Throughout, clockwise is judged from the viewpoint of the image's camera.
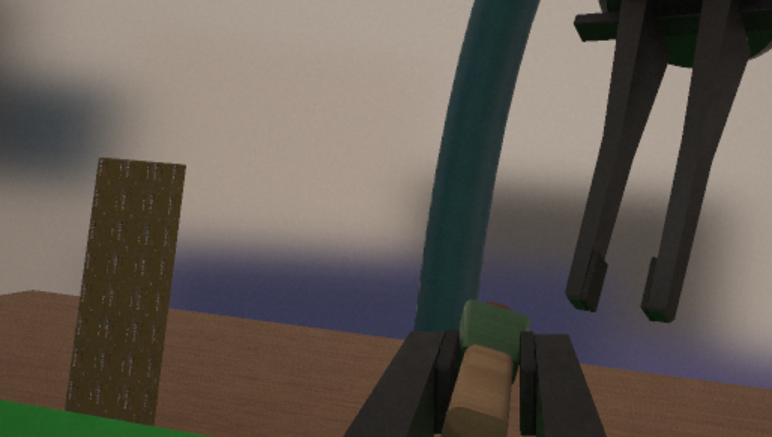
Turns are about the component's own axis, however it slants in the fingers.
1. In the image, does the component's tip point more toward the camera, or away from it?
away
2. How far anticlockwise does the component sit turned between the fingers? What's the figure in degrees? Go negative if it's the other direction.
-15
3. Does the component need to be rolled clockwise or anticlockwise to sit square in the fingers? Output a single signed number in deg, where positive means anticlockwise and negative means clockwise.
+15
